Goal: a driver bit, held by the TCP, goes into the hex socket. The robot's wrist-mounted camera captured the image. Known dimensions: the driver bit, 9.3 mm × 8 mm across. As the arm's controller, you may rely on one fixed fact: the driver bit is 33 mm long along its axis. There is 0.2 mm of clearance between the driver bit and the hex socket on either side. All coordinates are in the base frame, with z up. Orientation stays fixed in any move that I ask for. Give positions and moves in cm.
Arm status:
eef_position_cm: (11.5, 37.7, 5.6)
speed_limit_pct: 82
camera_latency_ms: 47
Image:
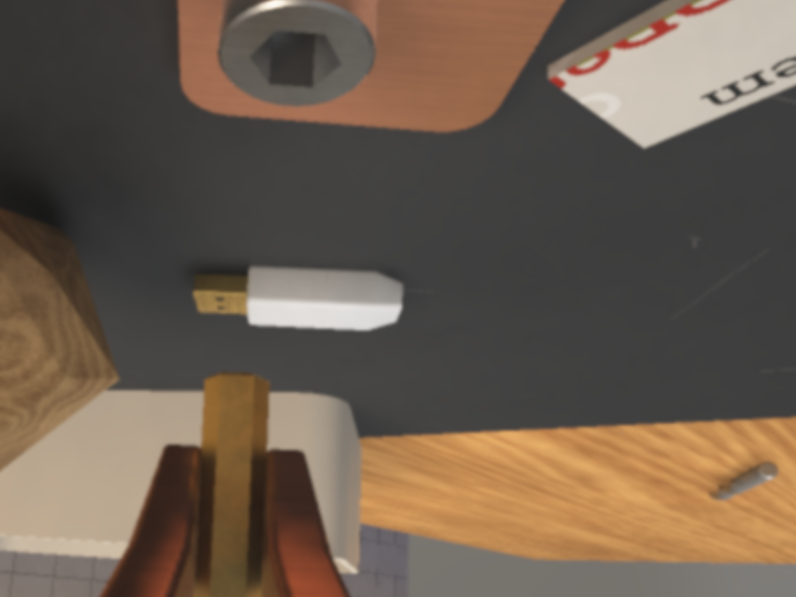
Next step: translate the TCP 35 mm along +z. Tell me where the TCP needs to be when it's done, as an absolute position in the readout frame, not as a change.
(11.5, 37.7, 9.1)

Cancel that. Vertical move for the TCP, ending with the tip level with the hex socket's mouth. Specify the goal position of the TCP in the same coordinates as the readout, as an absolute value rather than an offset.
(11.5, 37.7, 3.2)

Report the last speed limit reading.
82%
